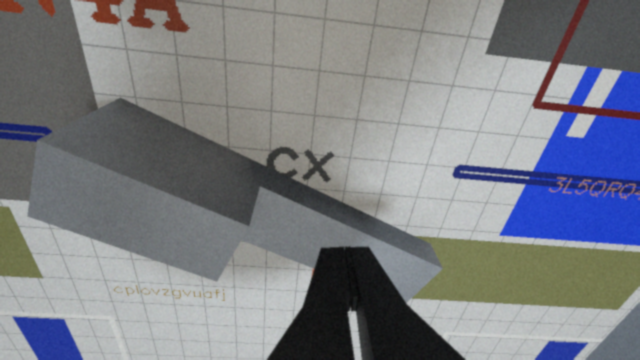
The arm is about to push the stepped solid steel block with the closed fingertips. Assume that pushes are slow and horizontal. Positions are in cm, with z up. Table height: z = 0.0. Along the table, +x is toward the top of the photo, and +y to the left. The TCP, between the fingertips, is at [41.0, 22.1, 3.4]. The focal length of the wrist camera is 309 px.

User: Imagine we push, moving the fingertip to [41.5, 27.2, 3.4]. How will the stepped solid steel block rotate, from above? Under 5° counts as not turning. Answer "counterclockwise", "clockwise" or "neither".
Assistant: neither

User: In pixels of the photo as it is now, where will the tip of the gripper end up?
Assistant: [189, 243]

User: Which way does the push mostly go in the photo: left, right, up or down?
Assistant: left

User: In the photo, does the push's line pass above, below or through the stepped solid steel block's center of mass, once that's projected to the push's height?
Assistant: Through it

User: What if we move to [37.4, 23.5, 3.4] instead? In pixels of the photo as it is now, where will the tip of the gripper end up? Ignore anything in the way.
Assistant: [305, 320]

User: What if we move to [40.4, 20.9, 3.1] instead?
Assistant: [376, 258]

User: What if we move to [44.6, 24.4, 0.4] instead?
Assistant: [277, 120]

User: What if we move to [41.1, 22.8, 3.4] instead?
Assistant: [322, 250]
